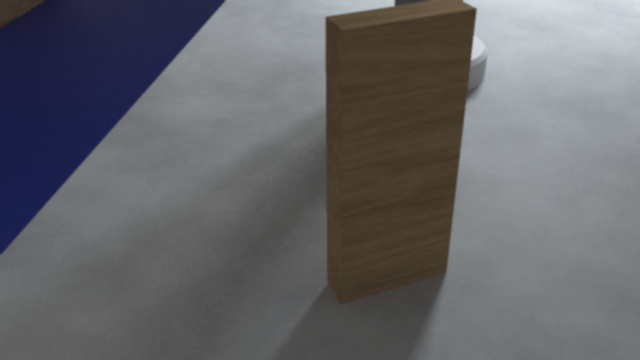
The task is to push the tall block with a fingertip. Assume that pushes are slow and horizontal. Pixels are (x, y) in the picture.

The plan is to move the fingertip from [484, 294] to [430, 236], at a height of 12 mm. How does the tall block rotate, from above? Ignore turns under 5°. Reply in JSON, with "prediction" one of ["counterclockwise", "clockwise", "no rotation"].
{"prediction": "counterclockwise"}
